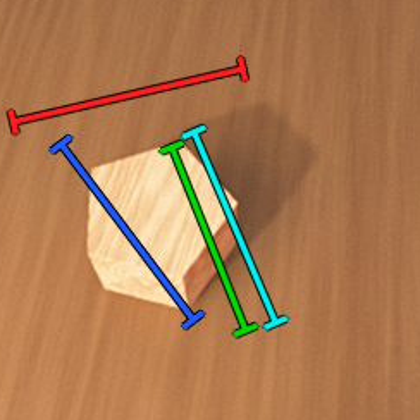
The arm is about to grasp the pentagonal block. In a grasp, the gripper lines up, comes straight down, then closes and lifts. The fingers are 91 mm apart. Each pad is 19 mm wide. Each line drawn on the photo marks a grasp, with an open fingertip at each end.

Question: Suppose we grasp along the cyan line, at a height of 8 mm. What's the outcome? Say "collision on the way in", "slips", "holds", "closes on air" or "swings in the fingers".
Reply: slips
